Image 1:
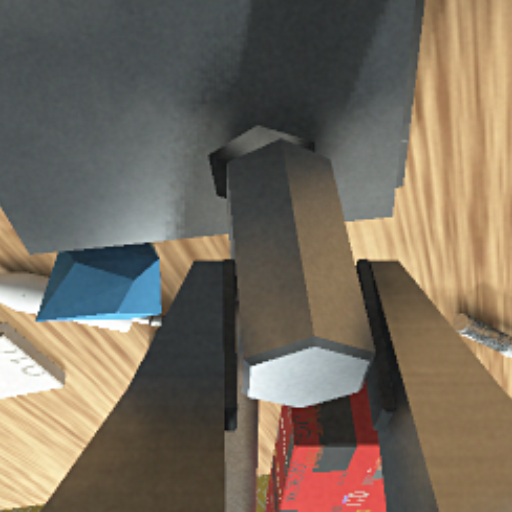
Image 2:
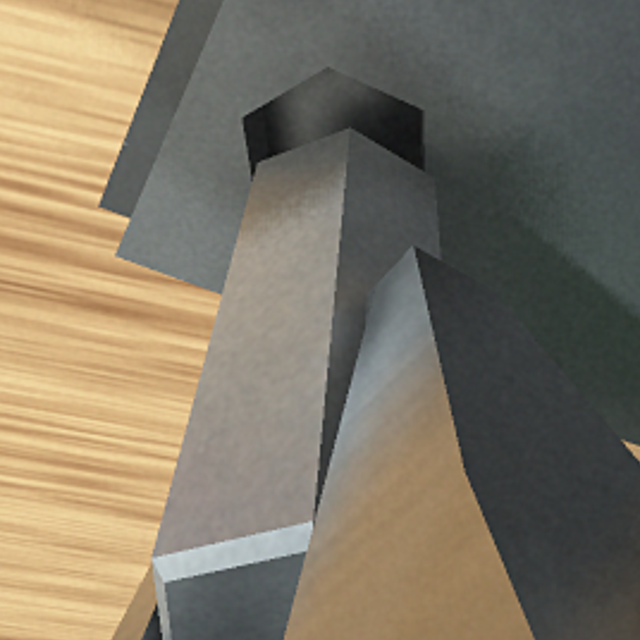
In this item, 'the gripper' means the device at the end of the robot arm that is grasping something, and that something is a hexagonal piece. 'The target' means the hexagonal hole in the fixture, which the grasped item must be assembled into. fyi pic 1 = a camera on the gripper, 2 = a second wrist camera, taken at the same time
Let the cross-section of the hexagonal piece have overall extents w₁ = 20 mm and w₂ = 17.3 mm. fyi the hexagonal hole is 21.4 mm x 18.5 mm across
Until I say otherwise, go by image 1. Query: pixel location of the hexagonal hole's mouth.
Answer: (263, 170)

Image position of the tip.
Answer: (276, 178)

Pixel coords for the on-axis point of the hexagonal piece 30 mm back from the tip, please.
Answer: (298, 326)

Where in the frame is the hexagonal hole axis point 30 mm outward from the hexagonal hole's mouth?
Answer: (275, 310)

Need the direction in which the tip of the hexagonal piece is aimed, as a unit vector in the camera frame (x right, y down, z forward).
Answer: [-0.05, -0.78, 0.63]

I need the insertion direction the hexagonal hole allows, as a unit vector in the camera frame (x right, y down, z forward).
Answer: [-0.02, -0.78, 0.63]

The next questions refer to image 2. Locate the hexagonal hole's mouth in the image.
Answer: (336, 157)

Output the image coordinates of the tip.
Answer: (343, 204)

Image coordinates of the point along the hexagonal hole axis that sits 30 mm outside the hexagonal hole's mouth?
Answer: (314, 397)

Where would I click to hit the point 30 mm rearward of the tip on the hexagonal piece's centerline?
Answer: (317, 488)

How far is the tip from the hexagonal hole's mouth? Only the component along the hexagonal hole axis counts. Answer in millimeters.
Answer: 4 mm

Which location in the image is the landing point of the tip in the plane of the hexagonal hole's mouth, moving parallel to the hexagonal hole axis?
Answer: (345, 179)

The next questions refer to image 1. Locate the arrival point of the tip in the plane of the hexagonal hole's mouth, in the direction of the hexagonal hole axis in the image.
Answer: (274, 160)

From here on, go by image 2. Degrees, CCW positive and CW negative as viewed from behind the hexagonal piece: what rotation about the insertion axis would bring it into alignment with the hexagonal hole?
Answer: 8°

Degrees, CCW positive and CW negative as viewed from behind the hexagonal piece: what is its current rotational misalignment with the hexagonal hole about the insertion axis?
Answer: -8°

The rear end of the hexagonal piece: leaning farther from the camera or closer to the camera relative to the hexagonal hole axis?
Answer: farther

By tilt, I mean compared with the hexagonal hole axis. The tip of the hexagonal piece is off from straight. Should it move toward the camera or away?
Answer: away

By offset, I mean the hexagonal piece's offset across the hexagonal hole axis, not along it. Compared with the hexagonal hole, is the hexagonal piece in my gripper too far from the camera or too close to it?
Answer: It's too far from the camera.

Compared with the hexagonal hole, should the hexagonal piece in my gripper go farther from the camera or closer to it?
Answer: It should go closer to the camera.
